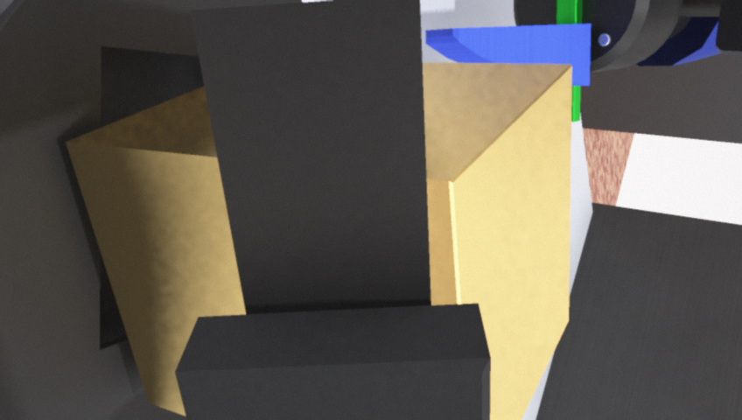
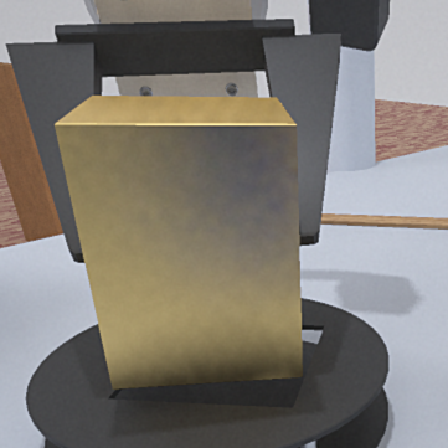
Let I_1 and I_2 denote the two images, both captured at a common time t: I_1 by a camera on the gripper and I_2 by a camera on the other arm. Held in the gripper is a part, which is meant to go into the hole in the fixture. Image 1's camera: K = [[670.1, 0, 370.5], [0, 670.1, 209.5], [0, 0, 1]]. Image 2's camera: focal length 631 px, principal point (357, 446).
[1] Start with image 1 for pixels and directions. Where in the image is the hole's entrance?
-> (207, 189)

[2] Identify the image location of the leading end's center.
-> (210, 220)

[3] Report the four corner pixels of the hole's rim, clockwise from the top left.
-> (101, 46), (290, 65), (278, 284), (99, 350)

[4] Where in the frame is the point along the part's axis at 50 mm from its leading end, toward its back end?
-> (402, 251)

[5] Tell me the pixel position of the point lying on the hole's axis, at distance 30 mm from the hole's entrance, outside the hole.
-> (312, 209)

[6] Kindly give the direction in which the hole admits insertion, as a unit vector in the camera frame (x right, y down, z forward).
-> [-0.87, -0.16, 0.46]

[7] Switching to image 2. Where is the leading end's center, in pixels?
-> (210, 343)

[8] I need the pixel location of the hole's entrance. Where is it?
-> (226, 358)

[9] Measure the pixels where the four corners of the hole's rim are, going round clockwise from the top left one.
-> (174, 320), (324, 325), (293, 407), (107, 399)

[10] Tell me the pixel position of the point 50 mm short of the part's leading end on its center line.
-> (193, 197)

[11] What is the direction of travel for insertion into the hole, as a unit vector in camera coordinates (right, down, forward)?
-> [0.02, 0.82, 0.58]

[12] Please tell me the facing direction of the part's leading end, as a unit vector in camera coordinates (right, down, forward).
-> [-0.03, 0.82, 0.57]

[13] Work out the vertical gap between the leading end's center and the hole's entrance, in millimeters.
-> 4.2 mm

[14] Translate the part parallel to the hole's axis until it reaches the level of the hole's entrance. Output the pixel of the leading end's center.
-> (212, 354)

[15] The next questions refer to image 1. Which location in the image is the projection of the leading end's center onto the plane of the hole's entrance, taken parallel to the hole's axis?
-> (197, 217)

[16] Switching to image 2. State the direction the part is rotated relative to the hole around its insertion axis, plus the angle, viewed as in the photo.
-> counterclockwise, 18°

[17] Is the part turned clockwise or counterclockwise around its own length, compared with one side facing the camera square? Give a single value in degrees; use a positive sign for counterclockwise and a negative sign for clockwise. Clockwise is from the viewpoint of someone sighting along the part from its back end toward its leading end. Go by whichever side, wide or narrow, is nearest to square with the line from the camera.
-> -3

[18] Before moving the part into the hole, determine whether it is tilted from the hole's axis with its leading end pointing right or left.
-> left

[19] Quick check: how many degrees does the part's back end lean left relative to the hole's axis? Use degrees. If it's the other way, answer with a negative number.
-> -3

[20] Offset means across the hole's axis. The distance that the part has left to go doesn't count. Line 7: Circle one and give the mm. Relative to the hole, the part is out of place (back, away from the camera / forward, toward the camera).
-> Back, away from the camera, 5.3 mm

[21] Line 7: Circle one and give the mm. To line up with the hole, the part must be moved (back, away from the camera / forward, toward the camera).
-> Forward, toward the camera, 5.3 mm

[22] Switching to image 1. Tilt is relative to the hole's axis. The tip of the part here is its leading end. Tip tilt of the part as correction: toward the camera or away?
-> As correction, the tip should be tilted 2° toward the camera.
